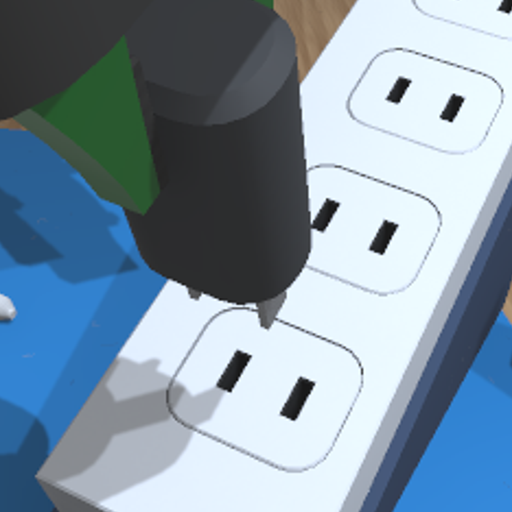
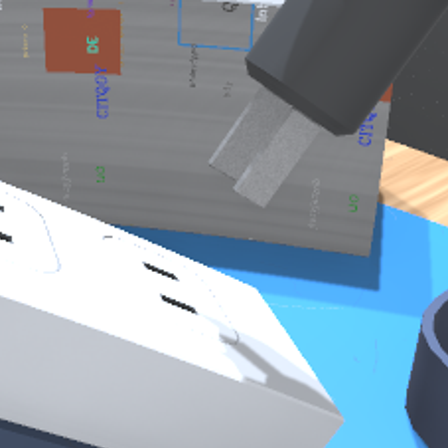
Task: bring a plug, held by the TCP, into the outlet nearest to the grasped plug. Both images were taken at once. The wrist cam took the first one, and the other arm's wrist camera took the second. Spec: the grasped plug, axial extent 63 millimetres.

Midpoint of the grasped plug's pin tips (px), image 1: (238, 298)
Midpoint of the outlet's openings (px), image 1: (265, 384)
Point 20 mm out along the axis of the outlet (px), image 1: (256, 328)
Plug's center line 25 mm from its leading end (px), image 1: (219, 216)
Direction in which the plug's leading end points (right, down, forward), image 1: [0.01, 0.58, 0.82]
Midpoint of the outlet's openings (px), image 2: (169, 287)
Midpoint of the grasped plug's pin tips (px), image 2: (234, 185)
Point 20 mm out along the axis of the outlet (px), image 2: (225, 198)
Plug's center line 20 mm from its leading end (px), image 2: (299, 92)
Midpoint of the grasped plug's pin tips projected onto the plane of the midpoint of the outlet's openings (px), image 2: (166, 294)
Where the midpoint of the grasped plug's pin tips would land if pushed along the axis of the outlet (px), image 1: (251, 366)
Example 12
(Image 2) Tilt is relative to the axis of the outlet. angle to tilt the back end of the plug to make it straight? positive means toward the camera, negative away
+3°
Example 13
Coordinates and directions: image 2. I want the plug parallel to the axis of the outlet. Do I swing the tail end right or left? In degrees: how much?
2° left
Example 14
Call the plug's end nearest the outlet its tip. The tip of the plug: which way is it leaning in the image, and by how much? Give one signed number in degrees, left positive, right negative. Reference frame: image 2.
2°
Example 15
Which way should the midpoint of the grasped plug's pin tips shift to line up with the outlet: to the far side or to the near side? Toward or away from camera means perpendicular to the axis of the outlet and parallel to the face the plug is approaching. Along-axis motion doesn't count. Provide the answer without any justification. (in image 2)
Far side
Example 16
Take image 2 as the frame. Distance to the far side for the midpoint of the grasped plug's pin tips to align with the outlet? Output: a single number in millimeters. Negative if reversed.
4.4
